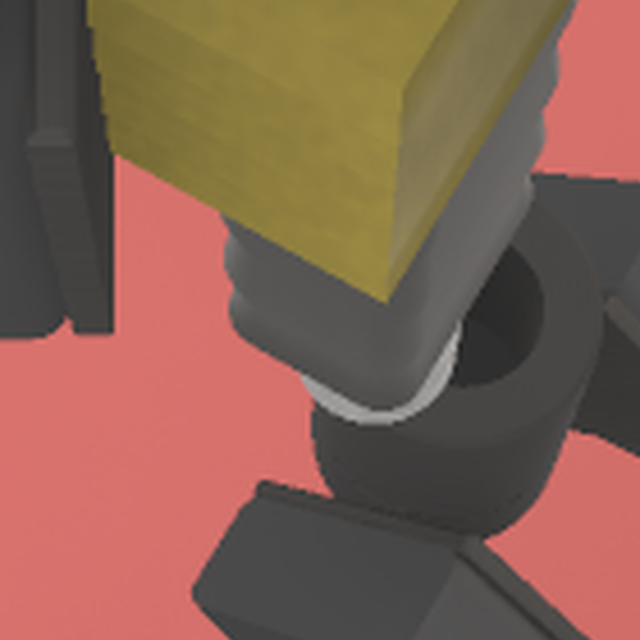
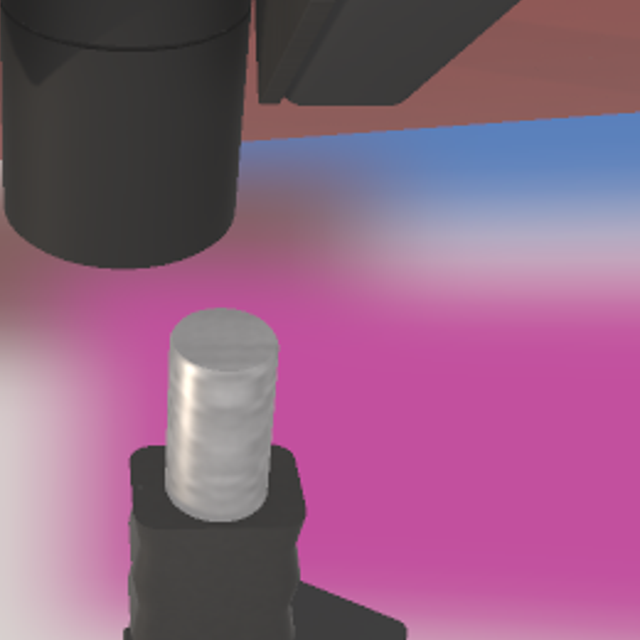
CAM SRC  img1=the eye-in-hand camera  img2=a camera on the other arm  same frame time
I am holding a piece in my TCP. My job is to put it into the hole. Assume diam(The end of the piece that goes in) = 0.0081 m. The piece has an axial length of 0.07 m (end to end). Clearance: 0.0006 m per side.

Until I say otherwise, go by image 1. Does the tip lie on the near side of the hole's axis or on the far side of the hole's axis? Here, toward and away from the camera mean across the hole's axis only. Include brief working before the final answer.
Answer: Image 1: tip at [374, 347], hole at [461, 307]
Image 2: tip at [224, 338], hole at [118, 207]
Let g be the gap along the axis, d the offset away from image 1's camera, and s the offset to the right in image 1
s ≈ -4.1 mm
In image 1 it looks -2.8 mm out along the axis: 0.33 g + 0.94 d + 0.04 s = -2.8
In image 2 it looks 9.4 mm out along the axis: 0.85 g - 0.16 d + 0.5 s = 9.4
Solving: g = 12.1 mm, d = -7.1 mm
=> Near side
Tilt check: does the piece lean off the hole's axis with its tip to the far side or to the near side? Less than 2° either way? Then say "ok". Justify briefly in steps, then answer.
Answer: Tip at [374, 347]
30 mm back along its center line: [391, 113]
If it were straight, that would be at [403, 103]
The difference has a component of 11.5 px to the near side
At about 24.06 px/mm, that's 11.5 / 24.06 = 0.5 mm
Its tail end leans asin(0.5 / 30) = 1° that way, so its tip points to the far side
=> ok
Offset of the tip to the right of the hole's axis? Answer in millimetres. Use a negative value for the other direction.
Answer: -4.1
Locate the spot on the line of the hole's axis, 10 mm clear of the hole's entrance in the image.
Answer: [474, 243]
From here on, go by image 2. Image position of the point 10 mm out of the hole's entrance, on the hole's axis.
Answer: [115, 325]
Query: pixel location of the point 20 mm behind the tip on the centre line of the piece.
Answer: [213, 535]
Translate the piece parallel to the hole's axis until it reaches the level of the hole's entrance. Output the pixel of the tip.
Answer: [235, 197]
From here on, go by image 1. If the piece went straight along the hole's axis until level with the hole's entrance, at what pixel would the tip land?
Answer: [365, 418]
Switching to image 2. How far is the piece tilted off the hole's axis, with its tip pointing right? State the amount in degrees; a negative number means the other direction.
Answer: -1
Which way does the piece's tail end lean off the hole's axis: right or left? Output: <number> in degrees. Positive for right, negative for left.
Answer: 1
